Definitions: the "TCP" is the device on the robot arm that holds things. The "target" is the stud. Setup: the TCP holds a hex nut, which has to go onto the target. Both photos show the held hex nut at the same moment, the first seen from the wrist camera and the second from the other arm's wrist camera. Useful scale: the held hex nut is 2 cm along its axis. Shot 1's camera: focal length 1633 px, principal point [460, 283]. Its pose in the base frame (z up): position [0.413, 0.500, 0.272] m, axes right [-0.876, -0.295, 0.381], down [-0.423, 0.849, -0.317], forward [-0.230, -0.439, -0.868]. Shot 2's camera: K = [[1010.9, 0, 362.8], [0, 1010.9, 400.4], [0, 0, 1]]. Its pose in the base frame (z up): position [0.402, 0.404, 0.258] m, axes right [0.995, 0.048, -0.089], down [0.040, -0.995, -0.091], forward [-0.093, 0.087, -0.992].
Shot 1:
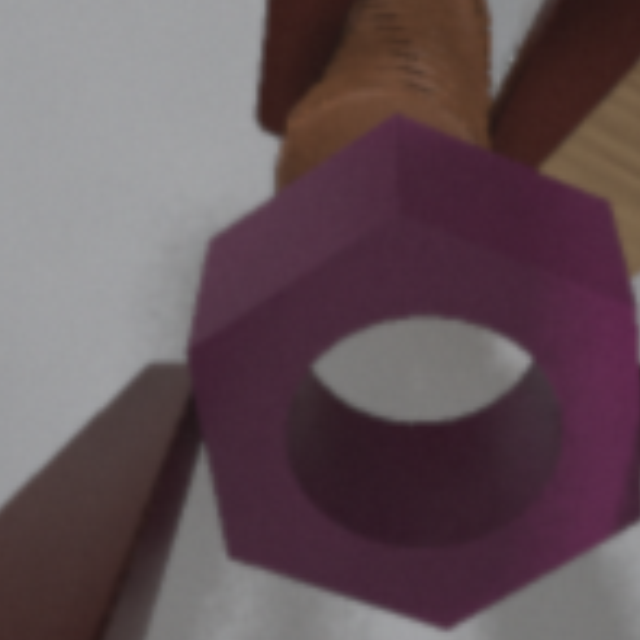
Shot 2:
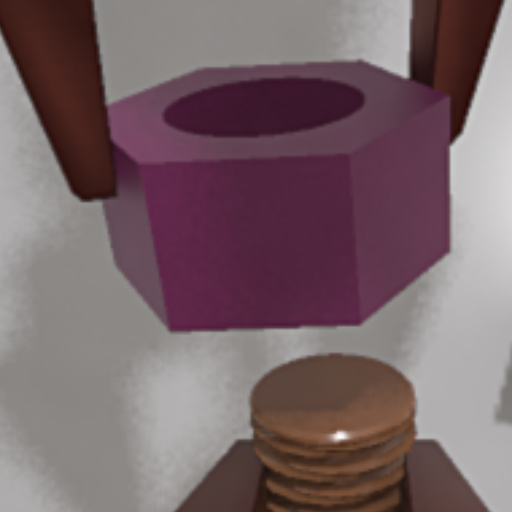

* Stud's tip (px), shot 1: [381, 191]
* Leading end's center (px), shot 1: [420, 318]
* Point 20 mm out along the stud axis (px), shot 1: [370, 284]
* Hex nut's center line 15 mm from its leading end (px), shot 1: [423, 403]
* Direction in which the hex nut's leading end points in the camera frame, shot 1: [-0.04, -0.49, 0.87]
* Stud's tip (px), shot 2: [332, 390]
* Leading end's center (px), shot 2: [281, 260]
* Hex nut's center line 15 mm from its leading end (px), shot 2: [269, 148]
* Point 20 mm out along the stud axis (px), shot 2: [327, 256]
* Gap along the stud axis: 18.5 mm
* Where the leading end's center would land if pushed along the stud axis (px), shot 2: [289, 382]
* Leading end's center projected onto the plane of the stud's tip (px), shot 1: [426, 230]
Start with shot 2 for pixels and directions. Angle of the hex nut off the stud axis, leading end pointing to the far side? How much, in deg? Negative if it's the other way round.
1.3
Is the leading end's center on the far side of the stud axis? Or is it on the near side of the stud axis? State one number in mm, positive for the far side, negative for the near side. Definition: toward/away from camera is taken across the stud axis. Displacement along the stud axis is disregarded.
2.8
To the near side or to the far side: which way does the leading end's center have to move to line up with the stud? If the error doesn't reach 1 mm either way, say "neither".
Near side
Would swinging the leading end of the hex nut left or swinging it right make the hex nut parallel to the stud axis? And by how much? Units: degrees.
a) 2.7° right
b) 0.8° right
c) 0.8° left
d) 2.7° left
d
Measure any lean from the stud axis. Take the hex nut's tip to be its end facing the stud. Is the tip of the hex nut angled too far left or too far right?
Too far right
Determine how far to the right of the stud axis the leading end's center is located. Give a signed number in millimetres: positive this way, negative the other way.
-6.0
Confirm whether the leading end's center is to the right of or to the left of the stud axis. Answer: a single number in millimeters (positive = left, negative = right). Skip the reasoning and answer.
6.0
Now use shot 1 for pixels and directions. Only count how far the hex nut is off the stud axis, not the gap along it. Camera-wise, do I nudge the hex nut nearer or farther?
nearer
